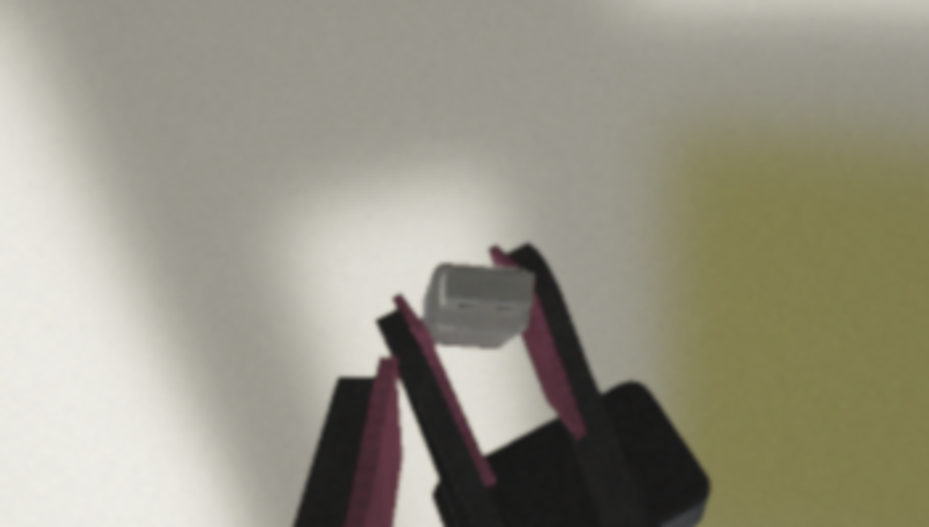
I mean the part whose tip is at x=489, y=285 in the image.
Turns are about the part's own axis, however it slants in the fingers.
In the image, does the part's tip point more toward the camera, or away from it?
toward
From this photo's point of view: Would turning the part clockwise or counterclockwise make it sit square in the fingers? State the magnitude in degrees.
counterclockwise, 31°
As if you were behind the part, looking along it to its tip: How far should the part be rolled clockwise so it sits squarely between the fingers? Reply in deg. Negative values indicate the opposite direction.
31
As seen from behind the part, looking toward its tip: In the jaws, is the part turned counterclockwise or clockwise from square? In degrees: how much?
counterclockwise, 31°
